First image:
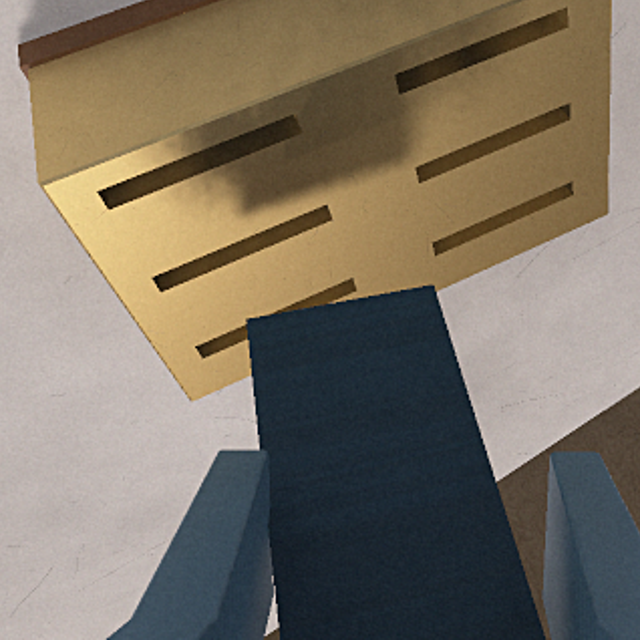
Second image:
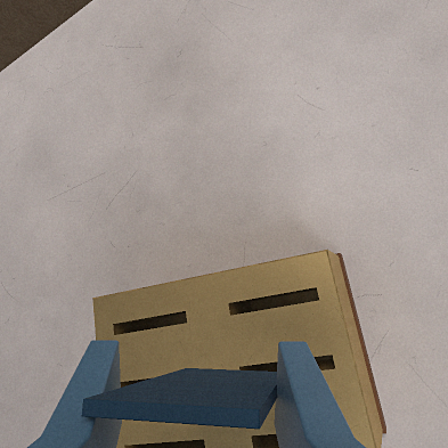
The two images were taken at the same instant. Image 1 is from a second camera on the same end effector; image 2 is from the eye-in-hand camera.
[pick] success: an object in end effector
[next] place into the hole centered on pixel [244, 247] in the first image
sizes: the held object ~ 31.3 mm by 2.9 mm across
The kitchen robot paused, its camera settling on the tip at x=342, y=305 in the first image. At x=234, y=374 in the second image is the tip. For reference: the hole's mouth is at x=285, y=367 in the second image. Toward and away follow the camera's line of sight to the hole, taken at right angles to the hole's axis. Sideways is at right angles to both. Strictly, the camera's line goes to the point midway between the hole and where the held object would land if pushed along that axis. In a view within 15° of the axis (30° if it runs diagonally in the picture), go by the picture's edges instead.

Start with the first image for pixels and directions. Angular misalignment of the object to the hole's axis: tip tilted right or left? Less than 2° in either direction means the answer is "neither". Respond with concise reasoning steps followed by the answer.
Tip at x=342, y=305
30 mm back along its center line: x=378, y=479
If it were straight, that would be at x=411, y=461
The difference has a component of 37.0 px left
At about 7.26 px/mm, that's 37.0 / 7.26 = 5.1 mm
Its rear end leans asin(5.1 / 30) = 10° that way, so its tip points right
=> right
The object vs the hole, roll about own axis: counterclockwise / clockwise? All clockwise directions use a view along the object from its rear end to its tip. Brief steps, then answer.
Across its tip, its midline runs from x=246, y=323 to x=433, y=288
Matched to the hole, that would run from x=250, y=331 to x=432, y=279
So it's rolled about 10° clockwise
=> clockwise
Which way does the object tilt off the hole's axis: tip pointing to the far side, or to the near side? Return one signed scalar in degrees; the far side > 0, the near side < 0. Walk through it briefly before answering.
If it were straight, the object would be seen about 52° from end-on
It's seen about 55° from end-on
Its rear end leans 55 - 52 = 3° to the far side, so its tip points to the near side
=> -3
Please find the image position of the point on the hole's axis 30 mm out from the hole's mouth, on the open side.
x=291, y=380
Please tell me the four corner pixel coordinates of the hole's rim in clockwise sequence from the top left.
x=151, y=277, x=327, y=204, x=332, y=220, x=160, y=292
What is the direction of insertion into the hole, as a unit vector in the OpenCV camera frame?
[-0.39, -0.59, 0.71]
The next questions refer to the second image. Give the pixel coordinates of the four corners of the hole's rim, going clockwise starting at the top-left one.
x=239, y=366, x=332, y=354, x=335, y=368, x=241, y=380
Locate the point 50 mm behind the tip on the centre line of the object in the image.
x=195, y=396
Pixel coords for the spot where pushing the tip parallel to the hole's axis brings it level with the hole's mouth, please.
x=252, y=365
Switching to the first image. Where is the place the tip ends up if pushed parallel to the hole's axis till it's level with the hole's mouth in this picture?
x=308, y=229
